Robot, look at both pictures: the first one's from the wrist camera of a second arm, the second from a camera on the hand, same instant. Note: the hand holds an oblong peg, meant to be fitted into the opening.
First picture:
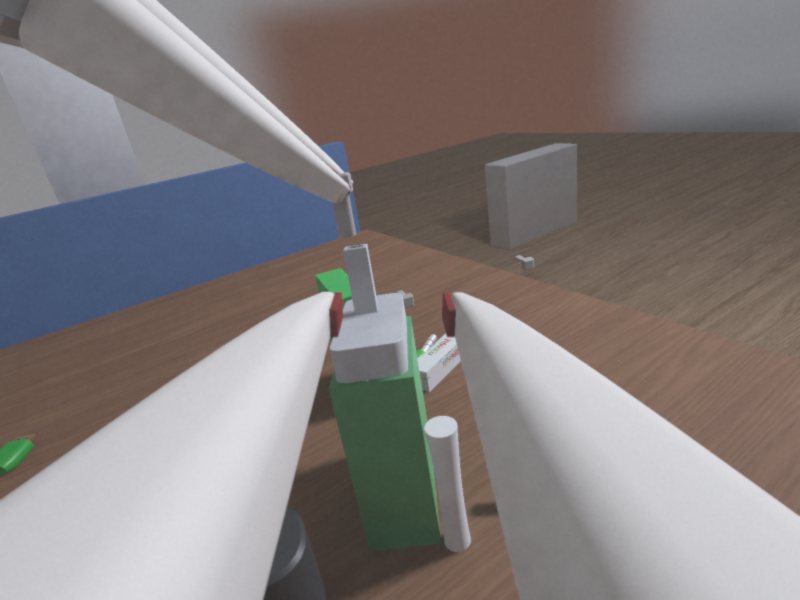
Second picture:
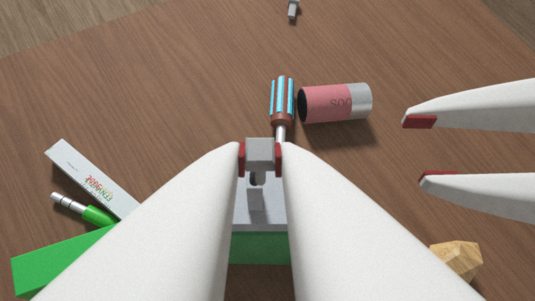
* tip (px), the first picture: [347, 236]
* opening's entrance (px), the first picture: [355, 246]
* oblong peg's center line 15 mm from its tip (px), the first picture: [341, 203]
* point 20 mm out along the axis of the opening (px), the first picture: [347, 204]
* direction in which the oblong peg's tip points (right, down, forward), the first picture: [0.15, 0.94, 0.30]
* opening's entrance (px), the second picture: [254, 177]
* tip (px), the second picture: [260, 177]
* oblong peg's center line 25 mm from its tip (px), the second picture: [260, 153]
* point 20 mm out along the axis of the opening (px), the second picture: [254, 159]
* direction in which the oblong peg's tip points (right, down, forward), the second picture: [-0.01, 0.44, 0.90]
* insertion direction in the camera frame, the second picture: [-0.02, 0.44, 0.90]
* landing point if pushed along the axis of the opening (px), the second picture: [260, 182]
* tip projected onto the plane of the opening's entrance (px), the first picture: [350, 248]
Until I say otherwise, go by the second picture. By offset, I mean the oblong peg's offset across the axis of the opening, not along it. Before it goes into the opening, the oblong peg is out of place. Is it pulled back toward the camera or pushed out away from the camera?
Pulled back
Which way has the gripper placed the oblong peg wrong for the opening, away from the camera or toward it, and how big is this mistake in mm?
Toward the camera, 2.2 mm.
